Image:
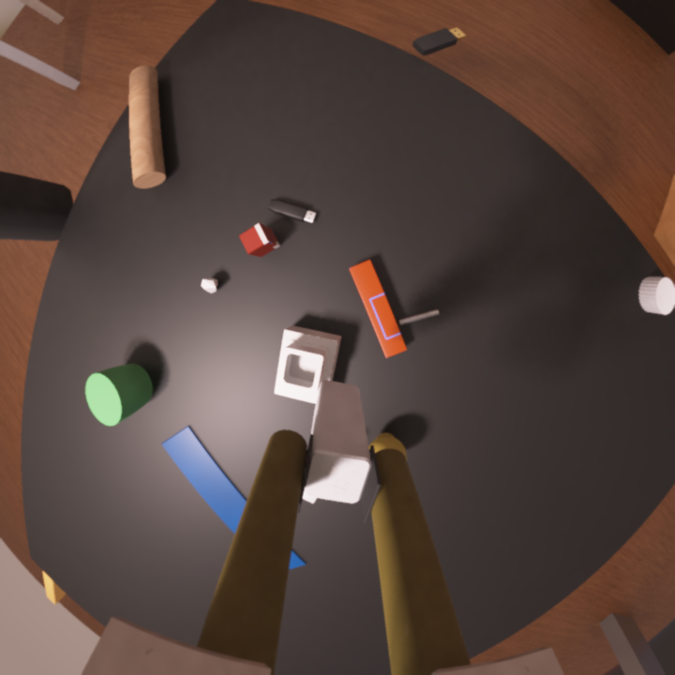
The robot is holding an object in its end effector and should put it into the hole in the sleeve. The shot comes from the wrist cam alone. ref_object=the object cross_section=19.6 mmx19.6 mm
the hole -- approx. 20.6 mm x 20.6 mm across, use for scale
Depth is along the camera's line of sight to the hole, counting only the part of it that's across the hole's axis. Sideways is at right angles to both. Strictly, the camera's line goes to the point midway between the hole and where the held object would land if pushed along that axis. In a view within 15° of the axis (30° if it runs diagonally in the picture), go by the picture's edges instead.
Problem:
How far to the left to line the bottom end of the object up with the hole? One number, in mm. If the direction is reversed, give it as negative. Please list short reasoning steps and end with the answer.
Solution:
Leading end at (336, 400), hole at (299, 371)
Gap along the axis ≈ 46.0 mm
Pushed straight in, it lands at (345, 375)
Its miss has a component of 41.0 px to the right
Scale that way ≈ 1.56 px/mm
Offset = 41.0 / 1.56 = 26.3 mm
Final answer: +26.3

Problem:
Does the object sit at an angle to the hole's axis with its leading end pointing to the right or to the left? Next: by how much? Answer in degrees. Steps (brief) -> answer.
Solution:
Leading end at (336, 400)
50 mm back along its center line: (336, 454)
If it were straight, that would be at (320, 447)
The difference has a component of 17.5 px to the right
At about 2.75 px/mm, that's 17.5 / 2.75 = 6.4 mm
Its back end leans asin(6.4 / 50) = 7° that way, so its leading end points to the left
Final answer: 7° left

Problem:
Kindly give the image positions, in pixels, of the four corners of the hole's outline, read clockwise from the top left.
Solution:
(287, 352), (318, 359), (312, 389), (282, 382)

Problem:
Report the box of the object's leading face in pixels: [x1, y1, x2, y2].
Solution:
[315, 380, 358, 419]

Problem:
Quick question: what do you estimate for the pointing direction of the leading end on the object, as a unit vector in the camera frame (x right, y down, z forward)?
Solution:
[0.00, -0.22, 0.98]

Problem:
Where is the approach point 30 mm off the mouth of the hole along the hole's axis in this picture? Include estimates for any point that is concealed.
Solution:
(287, 384)
